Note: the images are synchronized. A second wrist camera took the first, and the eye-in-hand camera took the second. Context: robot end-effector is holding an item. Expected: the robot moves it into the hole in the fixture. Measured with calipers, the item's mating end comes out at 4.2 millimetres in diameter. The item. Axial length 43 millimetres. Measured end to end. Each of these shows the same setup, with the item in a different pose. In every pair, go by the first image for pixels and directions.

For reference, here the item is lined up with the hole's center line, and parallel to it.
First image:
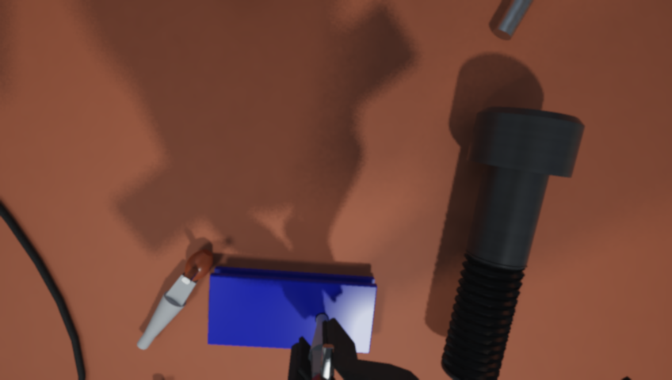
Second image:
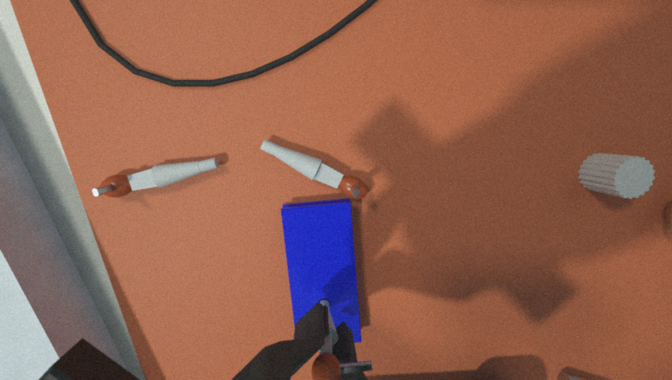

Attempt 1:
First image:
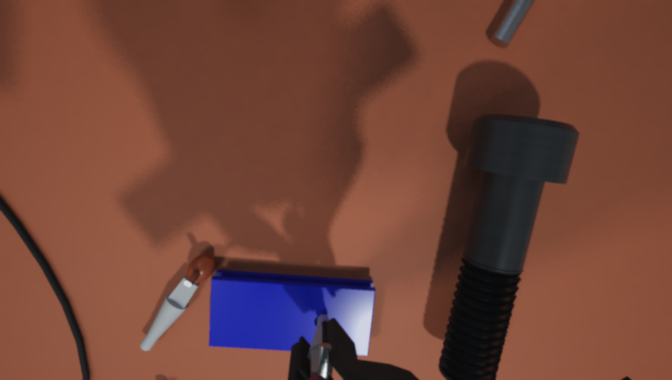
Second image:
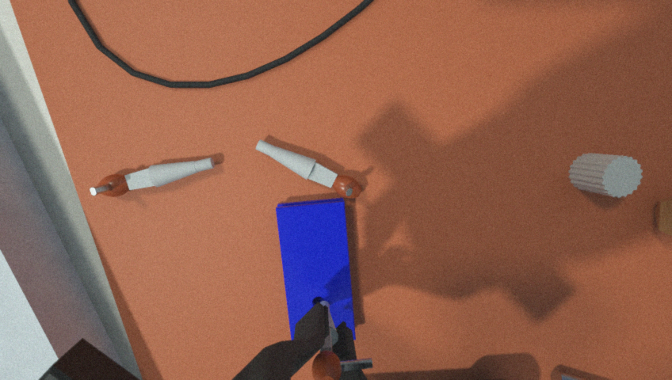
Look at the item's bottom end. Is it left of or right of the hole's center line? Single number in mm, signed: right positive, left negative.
0.7
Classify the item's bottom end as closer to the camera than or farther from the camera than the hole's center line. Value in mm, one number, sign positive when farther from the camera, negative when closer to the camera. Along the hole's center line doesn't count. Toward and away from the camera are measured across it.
-2.0
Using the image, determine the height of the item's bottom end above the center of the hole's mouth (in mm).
2.0

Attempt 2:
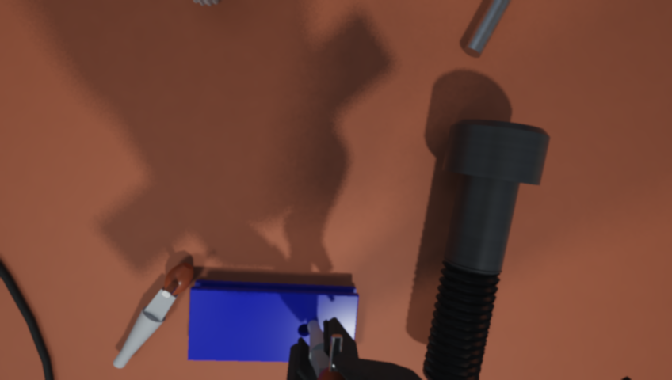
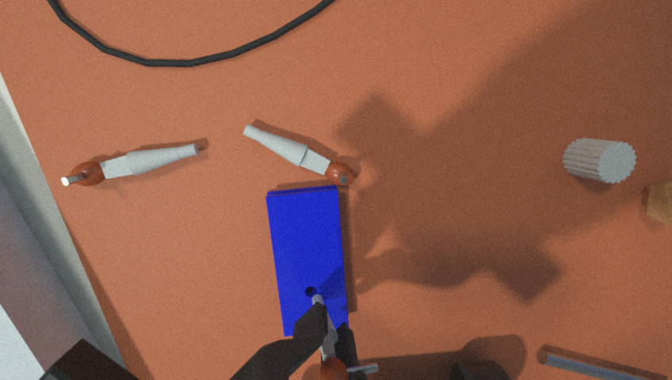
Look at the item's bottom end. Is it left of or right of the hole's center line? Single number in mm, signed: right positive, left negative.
3.2
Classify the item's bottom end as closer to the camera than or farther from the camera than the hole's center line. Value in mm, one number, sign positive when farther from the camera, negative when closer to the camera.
-1.5
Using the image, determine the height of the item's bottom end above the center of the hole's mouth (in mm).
0.4

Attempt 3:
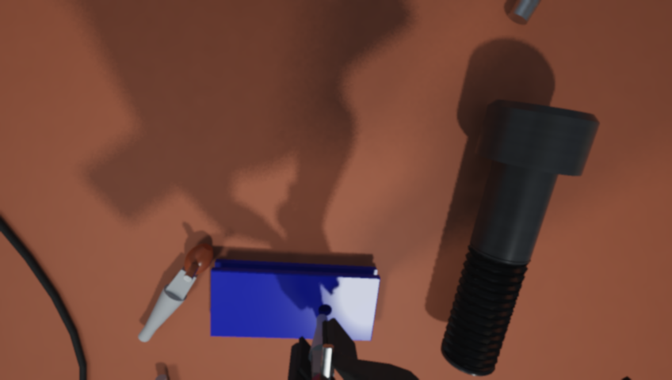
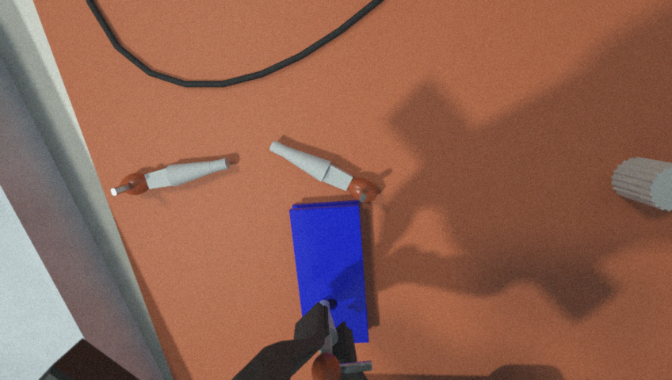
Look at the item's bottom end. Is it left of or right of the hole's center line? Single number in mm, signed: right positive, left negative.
-1.4
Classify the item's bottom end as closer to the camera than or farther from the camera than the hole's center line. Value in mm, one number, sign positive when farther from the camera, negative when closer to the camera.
2.7
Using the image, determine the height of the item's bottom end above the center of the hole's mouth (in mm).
1.3
